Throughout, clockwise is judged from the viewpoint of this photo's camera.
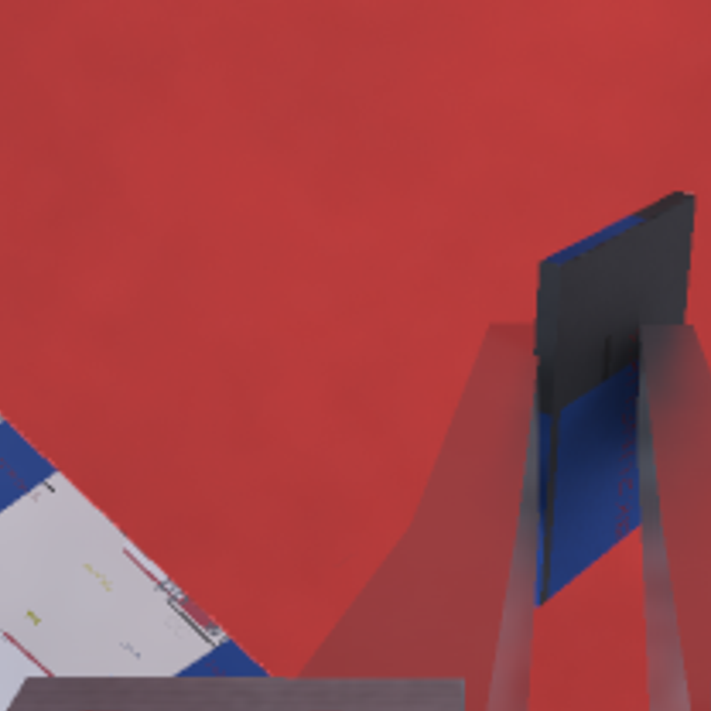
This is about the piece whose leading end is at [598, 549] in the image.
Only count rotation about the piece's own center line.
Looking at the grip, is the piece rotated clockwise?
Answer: Yes
